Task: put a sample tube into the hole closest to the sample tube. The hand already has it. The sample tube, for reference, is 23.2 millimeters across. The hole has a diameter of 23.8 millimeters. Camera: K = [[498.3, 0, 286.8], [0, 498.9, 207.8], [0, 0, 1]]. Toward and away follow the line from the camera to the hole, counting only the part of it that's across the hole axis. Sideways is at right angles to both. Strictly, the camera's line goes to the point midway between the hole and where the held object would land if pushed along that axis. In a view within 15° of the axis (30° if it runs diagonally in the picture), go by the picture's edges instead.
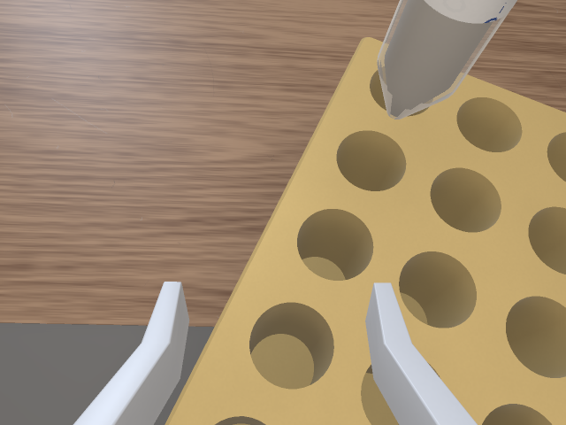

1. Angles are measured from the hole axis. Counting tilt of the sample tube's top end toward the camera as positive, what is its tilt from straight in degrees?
2°
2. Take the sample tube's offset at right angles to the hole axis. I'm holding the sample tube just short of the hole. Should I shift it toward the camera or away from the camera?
I should shift it toward the camera.
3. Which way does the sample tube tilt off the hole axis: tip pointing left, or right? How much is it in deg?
Left, 2 degrees
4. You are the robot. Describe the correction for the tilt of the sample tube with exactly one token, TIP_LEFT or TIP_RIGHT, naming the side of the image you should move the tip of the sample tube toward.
TIP_RIGHT
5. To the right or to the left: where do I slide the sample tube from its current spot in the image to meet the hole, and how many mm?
To the left, 0.8 mm
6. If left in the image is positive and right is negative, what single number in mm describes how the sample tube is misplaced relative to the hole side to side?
-0.8 mm
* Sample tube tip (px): (395, 111)
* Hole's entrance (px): (371, 159)
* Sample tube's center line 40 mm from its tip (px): (447, 14)
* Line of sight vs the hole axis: 34 degrees
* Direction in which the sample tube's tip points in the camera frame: [-0.10, 0.39, 0.91]
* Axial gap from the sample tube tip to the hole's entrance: 19.0 mm
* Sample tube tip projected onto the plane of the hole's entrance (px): (380, 145)
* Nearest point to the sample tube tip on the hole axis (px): (385, 127)
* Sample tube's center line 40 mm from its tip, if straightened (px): (442, 9)
